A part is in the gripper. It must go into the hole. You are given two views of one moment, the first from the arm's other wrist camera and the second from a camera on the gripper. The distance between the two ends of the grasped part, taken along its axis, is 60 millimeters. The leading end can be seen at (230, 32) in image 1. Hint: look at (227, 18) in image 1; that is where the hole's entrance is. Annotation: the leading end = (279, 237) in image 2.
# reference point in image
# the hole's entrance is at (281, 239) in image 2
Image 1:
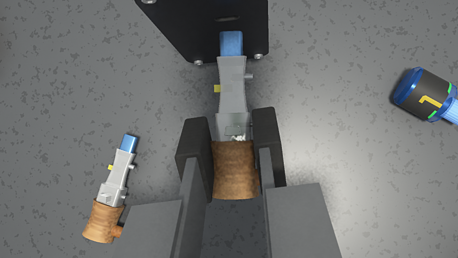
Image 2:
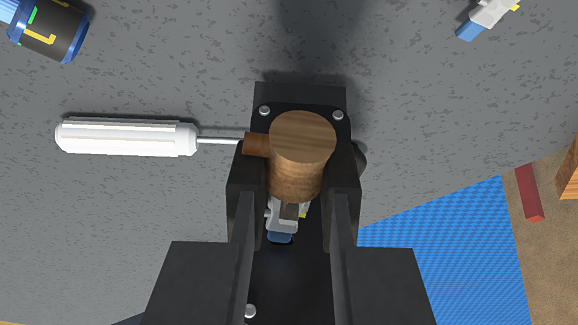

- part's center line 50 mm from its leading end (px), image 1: (234, 167)
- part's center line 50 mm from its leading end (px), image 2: (297, 158)
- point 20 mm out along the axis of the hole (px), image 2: (284, 217)
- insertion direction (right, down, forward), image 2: [-0.06, 0.51, 0.86]
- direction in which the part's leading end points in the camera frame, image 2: [-0.13, 0.56, 0.82]
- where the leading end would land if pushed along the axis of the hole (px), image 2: (278, 243)
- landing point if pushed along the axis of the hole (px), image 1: (229, 16)
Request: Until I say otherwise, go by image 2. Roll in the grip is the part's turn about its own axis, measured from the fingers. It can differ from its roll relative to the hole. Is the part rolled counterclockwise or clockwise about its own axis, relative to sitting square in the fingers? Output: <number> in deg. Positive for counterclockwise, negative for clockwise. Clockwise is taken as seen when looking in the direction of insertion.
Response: -3
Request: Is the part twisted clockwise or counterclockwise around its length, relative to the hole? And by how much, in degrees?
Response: clockwise, 3°
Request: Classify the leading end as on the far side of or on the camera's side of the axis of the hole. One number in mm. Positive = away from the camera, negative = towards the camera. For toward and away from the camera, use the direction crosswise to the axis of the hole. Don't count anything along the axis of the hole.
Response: -2
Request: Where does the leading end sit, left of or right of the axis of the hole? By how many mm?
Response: left, 1 mm
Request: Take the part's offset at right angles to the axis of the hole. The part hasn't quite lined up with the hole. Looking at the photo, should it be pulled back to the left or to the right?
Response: It should be pulled back to the right.
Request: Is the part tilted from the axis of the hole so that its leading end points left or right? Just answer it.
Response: left
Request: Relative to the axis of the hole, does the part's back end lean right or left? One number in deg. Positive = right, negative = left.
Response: 3
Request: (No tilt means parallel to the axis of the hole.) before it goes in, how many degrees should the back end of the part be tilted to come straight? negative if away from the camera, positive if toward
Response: +4°
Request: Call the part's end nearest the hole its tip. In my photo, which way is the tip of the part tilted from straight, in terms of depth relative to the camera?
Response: Toward the camera
